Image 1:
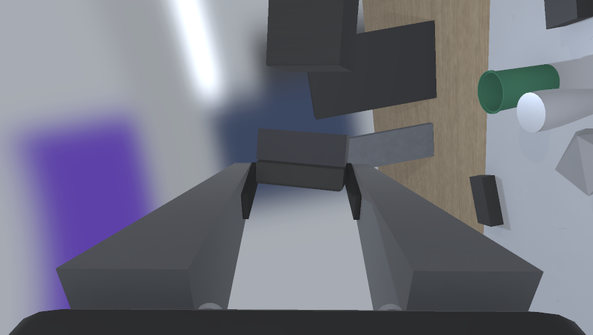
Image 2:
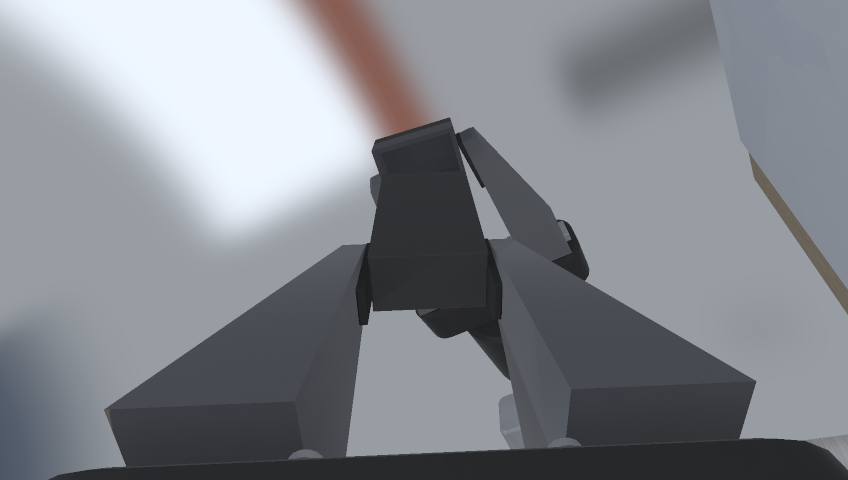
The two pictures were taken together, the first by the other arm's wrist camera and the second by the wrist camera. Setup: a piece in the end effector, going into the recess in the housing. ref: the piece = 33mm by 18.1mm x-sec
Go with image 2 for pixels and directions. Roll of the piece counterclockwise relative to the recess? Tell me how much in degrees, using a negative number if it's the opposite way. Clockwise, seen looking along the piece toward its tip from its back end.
-15
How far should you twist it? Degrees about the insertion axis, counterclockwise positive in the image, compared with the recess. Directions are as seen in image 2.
+15
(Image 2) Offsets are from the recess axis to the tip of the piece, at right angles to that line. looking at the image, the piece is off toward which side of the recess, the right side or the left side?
the right side
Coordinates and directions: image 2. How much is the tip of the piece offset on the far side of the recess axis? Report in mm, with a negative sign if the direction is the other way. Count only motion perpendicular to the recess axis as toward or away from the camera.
5.1
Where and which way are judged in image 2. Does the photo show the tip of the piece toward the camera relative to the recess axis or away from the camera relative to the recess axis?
away
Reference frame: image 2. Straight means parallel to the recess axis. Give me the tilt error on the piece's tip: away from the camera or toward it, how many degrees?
Toward the camera, 3°
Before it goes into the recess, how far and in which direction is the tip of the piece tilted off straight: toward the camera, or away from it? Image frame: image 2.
3° toward the camera
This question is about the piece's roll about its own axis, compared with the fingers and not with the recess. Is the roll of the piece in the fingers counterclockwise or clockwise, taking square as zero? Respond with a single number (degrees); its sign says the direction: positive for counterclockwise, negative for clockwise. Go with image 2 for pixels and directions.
0
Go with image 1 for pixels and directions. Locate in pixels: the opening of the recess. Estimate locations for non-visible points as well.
(306, 131)
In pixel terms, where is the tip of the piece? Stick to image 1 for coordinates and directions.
(310, 68)
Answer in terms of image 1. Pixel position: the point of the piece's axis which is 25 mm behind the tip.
(313, 7)
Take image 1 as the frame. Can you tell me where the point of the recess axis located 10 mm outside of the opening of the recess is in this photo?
(308, 109)
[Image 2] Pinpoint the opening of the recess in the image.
(419, 163)
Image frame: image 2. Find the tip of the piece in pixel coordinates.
(424, 193)
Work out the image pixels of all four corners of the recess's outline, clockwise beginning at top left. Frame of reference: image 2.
(377, 154), (449, 132), (460, 172), (390, 192)
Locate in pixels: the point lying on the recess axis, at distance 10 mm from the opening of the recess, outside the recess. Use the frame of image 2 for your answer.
(419, 169)
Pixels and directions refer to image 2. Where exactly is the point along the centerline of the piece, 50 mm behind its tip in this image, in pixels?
(427, 252)
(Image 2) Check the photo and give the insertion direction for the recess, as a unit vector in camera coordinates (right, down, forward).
[-0.03, -0.41, 0.91]
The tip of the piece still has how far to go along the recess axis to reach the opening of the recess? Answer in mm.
27.0 mm
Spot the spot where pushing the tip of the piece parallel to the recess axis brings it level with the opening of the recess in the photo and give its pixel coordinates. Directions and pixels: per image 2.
(424, 174)
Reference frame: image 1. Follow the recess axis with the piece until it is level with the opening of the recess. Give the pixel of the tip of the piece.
(305, 131)
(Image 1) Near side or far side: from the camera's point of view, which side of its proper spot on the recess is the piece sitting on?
Near side
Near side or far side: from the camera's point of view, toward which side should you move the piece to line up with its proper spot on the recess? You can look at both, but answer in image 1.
Far side
